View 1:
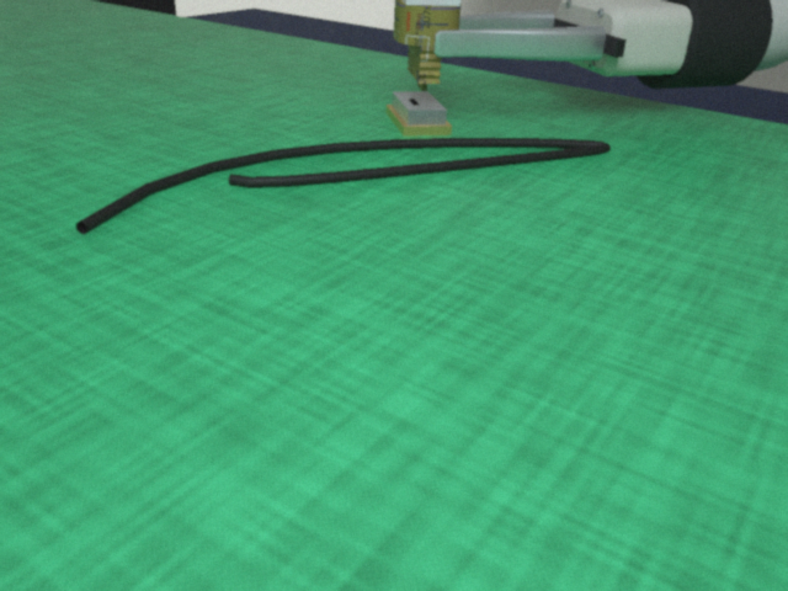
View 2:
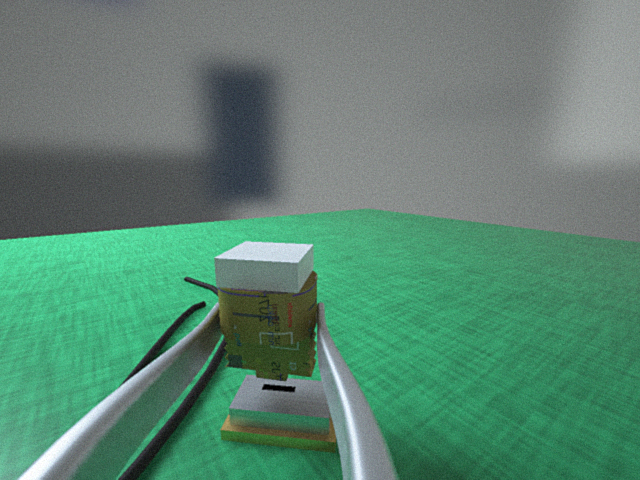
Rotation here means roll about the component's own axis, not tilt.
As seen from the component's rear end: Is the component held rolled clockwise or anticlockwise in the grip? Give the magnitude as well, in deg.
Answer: clockwise, 10.5°
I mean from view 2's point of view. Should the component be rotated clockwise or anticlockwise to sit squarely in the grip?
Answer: anticlockwise
